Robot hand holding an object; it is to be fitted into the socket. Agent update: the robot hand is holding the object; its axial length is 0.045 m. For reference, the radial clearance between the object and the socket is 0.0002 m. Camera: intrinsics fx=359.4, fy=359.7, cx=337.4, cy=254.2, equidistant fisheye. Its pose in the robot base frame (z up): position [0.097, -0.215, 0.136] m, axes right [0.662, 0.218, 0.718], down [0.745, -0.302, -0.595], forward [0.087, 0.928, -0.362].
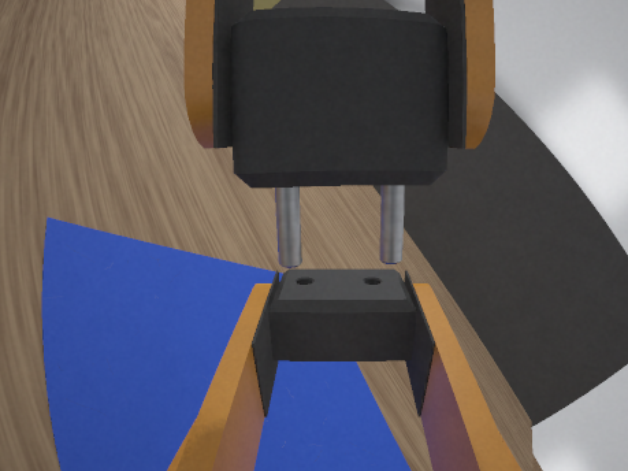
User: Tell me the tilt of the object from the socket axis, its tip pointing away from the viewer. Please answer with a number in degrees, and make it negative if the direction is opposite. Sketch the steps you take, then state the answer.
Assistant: If it were straight, the object would be seen about 71° from end-on
It's seen about 71° from end-on
Its tail end leans 71 - 71 = 0°
Answer: 0

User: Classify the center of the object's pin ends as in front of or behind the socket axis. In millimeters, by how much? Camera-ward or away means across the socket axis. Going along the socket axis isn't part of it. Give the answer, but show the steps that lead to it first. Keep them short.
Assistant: Tip at [341, 263], socket at [338, 281]
Gap along the axis ≈ 15.6 mm
Pushed straight in, it lands at [340, 335]
Its miss has a component of 52.9 px toward the viewer
Scale that way ≈ 1.8 px/mm
Offset = 52.9 / 1.8 = 29.4 mm
Answer: in front, 29.4 mm

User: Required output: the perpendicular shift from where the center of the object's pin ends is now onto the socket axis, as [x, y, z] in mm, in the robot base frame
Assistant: [-4.7, 28.6, -5.0]

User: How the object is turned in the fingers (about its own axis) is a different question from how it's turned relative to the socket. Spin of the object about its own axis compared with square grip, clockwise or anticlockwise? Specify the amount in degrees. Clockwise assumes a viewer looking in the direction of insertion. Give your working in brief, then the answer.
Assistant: Across its tip, its midline runs from [279, 265] to [401, 261]
Square in the fingers, that would run from [280, 263] to [402, 262]
So it's rolled about 4° anticlockwise
Answer: anticlockwise, 4°

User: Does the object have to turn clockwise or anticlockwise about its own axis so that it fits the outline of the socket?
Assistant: clockwise

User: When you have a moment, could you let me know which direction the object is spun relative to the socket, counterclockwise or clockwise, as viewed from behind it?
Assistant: Counterclockwise

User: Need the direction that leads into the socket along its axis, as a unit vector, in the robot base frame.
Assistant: [0.74, 0.00, -0.68]

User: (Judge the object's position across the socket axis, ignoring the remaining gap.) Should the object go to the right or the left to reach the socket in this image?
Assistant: The left

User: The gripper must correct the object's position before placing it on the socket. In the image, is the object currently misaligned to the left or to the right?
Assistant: To the right

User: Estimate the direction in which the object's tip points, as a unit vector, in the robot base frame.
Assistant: [0.74, 0.00, -0.67]

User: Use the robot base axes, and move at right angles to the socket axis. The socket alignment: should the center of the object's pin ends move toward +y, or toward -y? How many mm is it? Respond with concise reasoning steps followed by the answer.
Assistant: Move to the right ≈ -0.6 mm, along [0.66, 0.21, 0.72]
Move away from the viewer ≈ 29.4 mm, along [-0.14, 0.98, -0.16]
y: -0.6 × 0.21 + 29.4 × 0.98 = 28.7 mm
Answer: +y, 28.7 mm
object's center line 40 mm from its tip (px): [339, 44]
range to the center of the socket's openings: 10.1 cm
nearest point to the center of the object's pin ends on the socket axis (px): [338, 226]
